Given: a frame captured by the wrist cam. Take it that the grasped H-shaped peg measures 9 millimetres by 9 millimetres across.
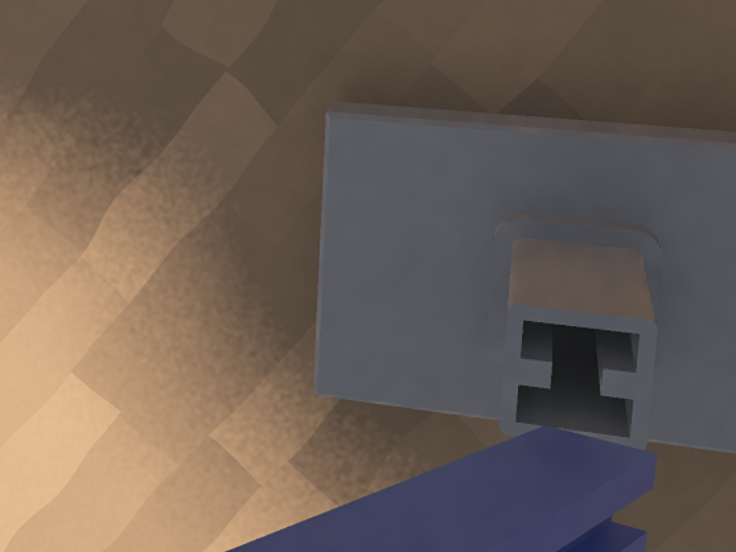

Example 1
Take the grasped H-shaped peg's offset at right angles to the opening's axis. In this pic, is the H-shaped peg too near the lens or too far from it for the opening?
Too far

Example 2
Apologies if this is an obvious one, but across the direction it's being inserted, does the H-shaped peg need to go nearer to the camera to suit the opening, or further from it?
nearer

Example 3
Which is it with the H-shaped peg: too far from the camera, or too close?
Too far from the camera, 4.3 mm.

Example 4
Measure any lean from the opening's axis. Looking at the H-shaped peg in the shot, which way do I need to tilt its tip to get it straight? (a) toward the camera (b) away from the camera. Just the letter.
a

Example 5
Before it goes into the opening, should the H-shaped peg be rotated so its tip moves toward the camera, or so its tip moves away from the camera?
It should be rotated so its tip moves toward the camera.

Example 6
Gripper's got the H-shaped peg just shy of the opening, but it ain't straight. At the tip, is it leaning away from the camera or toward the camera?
Away

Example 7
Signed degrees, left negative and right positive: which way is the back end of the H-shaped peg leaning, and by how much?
-16°

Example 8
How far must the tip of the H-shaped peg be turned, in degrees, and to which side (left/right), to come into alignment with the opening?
16 degrees, left

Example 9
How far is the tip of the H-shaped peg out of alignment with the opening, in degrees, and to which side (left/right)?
16 degrees, right

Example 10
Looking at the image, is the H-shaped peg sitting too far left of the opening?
No

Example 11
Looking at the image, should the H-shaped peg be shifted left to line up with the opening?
Yes
